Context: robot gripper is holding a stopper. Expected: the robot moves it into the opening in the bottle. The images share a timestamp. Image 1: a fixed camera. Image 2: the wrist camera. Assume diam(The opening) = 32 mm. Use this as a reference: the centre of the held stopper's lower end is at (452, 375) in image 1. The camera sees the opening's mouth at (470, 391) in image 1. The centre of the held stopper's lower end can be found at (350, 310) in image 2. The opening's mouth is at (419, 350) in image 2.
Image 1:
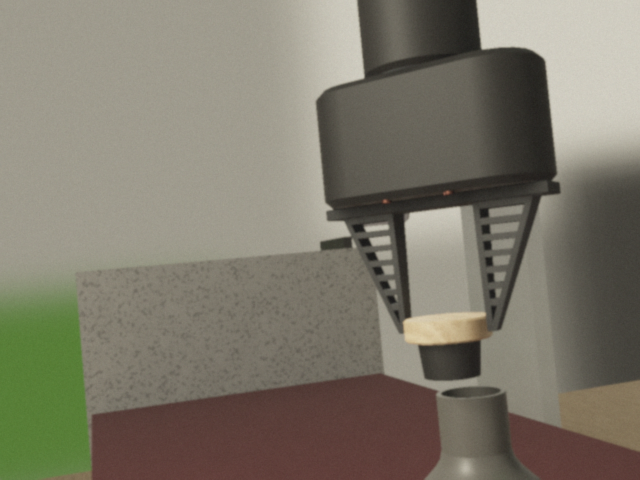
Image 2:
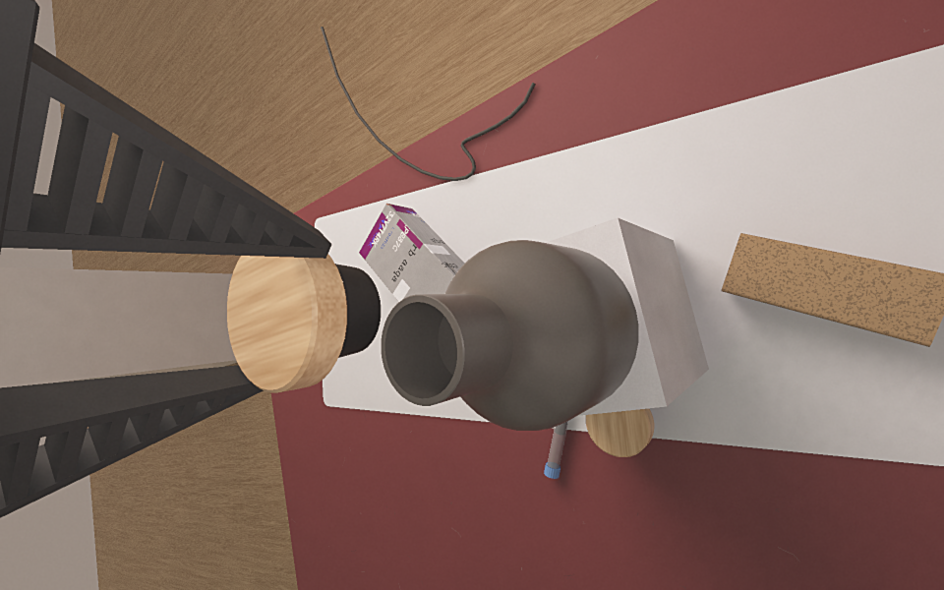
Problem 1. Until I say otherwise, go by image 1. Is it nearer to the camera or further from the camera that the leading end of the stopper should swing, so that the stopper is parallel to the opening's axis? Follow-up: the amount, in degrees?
0.0 degrees
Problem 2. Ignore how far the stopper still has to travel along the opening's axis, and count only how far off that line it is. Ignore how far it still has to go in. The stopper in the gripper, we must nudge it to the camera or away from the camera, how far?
Away from the camera, 21 mm.
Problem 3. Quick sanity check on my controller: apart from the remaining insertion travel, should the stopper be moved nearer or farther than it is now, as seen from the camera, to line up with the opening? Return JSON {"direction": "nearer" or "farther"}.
{"direction": "farther"}
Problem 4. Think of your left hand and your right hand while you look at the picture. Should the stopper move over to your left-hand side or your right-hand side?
It should move over to the right-hand side.
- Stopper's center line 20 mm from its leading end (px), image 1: (448, 336)
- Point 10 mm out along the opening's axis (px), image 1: (468, 373)
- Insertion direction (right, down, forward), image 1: [0.09, 1.00, -0.03]
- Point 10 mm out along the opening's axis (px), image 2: (397, 353)
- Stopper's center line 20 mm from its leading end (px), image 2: (297, 312)
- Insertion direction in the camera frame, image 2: [0.58, 0.00, 0.82]
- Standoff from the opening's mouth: 13 mm
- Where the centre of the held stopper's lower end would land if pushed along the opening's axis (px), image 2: (379, 308)
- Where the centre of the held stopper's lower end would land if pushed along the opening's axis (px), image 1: (454, 400)
